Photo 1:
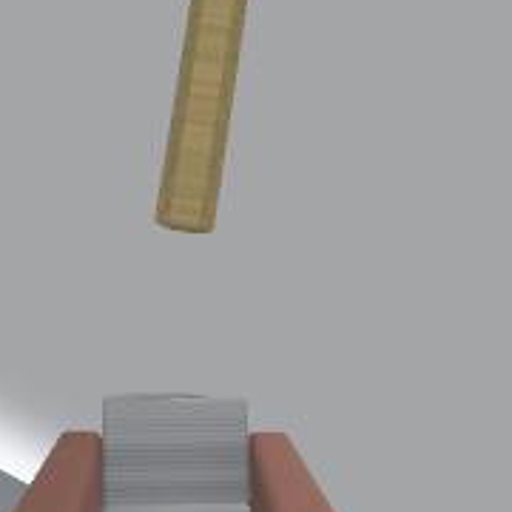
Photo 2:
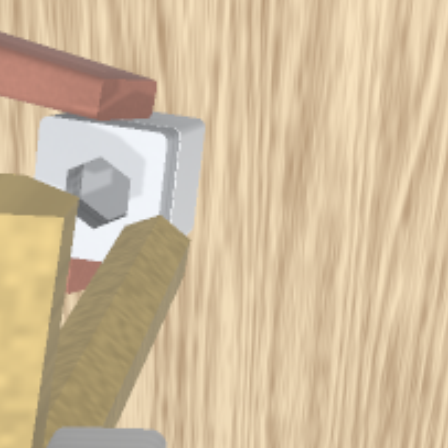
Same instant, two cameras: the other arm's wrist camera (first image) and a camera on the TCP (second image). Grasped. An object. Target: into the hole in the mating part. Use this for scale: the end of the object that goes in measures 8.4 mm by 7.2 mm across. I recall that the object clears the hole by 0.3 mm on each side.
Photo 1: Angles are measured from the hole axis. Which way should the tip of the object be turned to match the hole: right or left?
Right
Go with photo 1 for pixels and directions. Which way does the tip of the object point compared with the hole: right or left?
Left
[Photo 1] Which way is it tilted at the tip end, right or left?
left
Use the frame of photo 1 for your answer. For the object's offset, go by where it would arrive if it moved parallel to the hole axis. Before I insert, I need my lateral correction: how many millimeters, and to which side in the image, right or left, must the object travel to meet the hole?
2 mm, left
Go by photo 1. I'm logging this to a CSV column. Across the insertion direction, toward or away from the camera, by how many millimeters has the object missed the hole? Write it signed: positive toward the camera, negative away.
-11
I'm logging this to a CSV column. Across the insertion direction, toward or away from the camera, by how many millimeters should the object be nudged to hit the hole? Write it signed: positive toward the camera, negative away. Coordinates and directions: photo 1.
11
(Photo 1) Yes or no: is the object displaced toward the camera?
No
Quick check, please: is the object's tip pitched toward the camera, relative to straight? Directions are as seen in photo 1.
Yes
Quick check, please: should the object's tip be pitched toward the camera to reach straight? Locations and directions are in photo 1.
No
